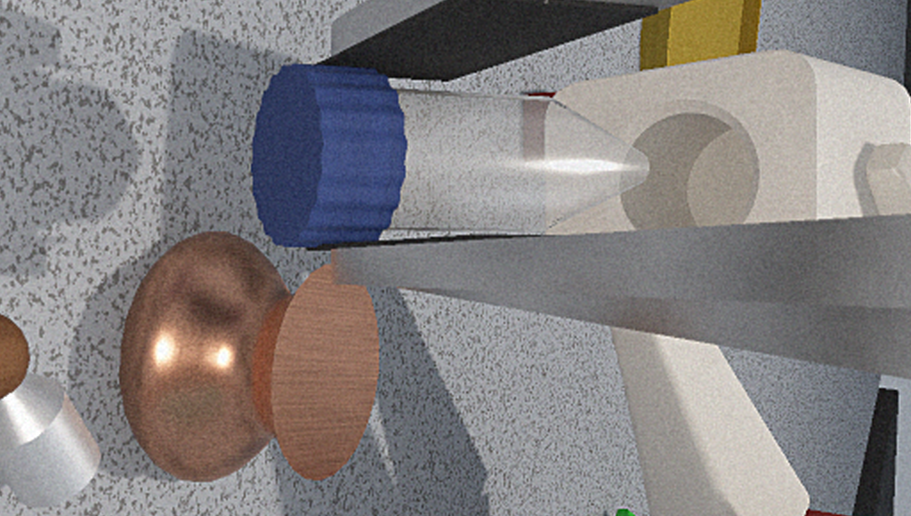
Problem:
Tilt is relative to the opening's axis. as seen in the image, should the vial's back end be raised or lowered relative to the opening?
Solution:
it should be raised.

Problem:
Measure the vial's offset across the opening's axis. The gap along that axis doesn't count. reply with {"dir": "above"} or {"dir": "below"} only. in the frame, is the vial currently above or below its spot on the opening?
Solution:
{"dir": "above"}

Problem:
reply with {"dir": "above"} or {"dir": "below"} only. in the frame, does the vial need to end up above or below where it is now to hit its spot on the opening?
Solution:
{"dir": "below"}

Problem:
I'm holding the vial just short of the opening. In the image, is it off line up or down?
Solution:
up

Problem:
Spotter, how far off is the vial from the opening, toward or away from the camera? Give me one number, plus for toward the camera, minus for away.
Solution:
+6.5 mm

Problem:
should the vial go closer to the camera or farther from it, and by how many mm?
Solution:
farther from the camera, 6.5 mm

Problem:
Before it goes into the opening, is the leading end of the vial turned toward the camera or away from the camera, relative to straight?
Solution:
toward

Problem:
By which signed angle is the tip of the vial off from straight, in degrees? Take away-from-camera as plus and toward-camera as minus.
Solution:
-19°

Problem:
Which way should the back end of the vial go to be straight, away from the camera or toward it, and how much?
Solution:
Toward the camera, 19 degrees.
